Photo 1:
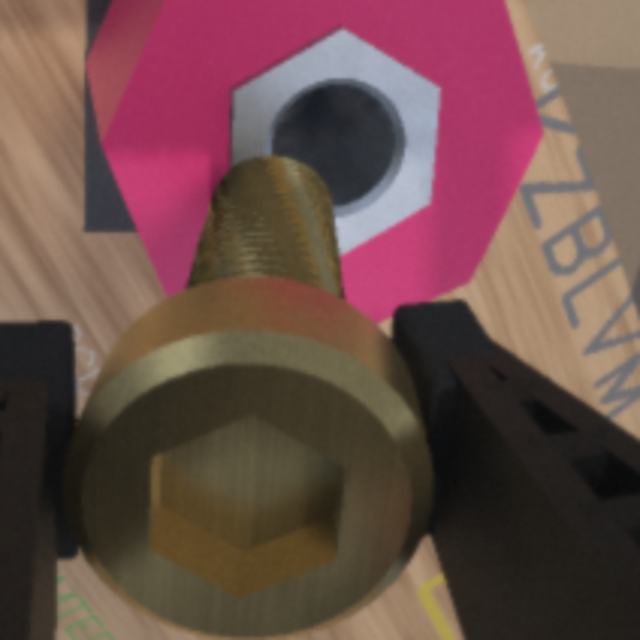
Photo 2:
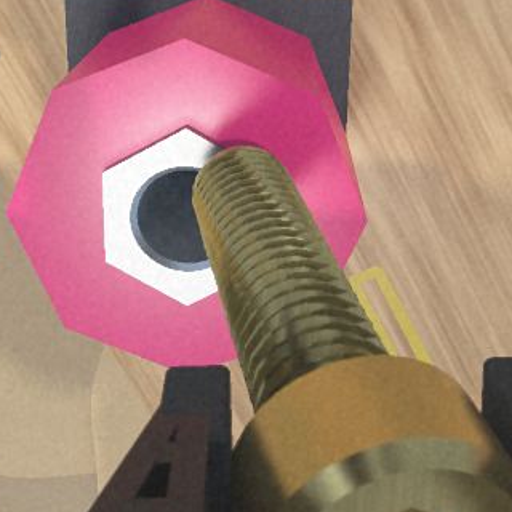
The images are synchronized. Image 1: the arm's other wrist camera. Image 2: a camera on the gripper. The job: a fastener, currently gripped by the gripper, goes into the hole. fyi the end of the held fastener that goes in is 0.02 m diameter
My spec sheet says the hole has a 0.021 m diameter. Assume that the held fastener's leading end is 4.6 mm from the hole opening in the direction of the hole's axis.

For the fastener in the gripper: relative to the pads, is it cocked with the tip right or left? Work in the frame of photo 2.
Left
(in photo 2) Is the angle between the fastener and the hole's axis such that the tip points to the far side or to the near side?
Near side
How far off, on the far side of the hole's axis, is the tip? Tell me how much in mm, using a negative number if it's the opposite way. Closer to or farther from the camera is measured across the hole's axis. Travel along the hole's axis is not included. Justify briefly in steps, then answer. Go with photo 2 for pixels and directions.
Photo 2: tip at [240, 189], hole at [186, 220]
Photo 1: tip at [270, 213], hole at [336, 149]
Let g be the gap along the axis, d the offset away from photo 2's camera, and s the offset to the right in photo 2
s ≈ 9.6 mm
In photo 2 it looks -8.4 mm out along the axis: 0.41 g + 0.91 d - 0.06 s = -8.4
In photo 1 it looks 0.8 mm out along the axis: 0.39 g - 0.56 d - 0.73 s = 0.8
Solving: g = 4.7 mm, d = -10.7 mm
Answer: -10.7
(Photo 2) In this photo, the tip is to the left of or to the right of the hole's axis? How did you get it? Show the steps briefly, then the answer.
Tip at [240, 189], hole at [186, 220]
Gap along the axis ≈ 4.6 mm
Pushed straight in, it lands at [241, 180]
Its miss has a component of 46.8 px right
Scale that way ≈ 4.89 px/mm
Offset = 46.8 / 4.89 = 9.6 mm
Answer: Right
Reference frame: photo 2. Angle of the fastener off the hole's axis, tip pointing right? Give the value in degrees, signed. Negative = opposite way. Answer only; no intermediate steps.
-13
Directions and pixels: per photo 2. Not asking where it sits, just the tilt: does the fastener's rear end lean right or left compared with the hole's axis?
Right
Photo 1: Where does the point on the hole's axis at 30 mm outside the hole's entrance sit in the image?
[392, 212]
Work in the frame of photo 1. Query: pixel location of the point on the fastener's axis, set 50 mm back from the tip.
[261, 331]
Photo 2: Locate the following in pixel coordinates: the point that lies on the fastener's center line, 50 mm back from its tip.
[303, 339]
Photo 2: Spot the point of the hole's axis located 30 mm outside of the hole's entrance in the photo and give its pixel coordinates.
[168, 290]
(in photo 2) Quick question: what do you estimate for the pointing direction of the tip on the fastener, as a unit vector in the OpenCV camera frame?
[-0.20, -0.35, 0.92]
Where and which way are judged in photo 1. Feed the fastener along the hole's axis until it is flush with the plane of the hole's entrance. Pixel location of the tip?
[265, 203]
